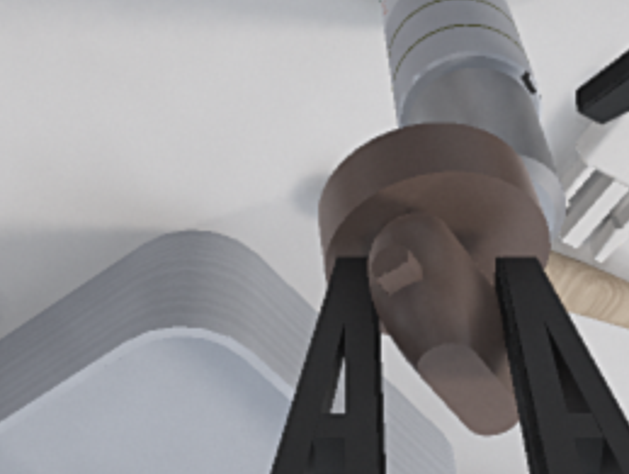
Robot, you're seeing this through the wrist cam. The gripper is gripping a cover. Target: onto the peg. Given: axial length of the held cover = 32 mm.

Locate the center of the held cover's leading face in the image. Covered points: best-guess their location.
(425, 207)
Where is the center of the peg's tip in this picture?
(496, 221)
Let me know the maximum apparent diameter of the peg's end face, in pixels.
118 px
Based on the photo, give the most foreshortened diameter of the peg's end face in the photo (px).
93 px
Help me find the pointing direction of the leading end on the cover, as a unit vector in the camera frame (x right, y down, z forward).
[-0.11, -0.55, 0.83]
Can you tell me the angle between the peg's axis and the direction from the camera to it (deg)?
38.6 degrees
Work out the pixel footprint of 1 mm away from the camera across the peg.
5.6
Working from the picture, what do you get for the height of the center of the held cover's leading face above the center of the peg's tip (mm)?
3.0 mm
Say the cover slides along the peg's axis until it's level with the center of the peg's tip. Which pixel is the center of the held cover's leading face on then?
(423, 194)
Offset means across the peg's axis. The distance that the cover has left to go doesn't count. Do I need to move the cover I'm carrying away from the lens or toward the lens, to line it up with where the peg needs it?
I need to move it away from the lens.
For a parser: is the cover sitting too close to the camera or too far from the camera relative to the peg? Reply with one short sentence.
It is too close to the camera.
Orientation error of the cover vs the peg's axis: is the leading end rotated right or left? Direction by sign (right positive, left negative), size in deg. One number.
-2.9
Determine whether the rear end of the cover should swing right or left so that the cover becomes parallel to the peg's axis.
left
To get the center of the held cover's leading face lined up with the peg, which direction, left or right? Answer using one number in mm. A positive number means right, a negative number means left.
9.3
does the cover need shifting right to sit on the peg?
yes
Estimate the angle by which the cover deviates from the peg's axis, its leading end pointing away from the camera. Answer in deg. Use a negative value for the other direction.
-5.8
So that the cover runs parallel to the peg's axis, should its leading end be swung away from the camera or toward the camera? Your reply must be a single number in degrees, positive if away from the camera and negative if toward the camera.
5.8
